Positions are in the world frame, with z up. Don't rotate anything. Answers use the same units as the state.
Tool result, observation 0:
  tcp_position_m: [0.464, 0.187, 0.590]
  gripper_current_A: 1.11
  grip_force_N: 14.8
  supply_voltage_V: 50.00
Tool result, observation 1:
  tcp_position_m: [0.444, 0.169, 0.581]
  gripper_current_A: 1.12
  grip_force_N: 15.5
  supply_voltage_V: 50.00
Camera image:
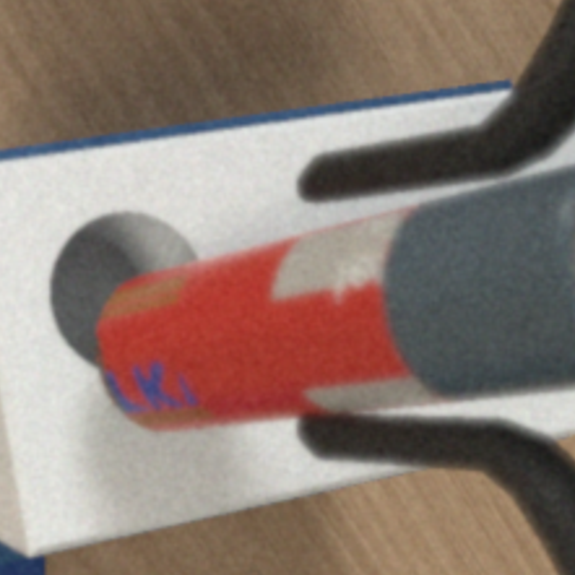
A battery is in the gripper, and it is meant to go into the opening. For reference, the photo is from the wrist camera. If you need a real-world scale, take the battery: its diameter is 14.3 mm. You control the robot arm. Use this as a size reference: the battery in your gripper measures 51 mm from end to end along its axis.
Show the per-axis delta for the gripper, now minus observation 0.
[-0.020, -0.018, -0.009]
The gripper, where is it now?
[0.444, 0.169, 0.581]
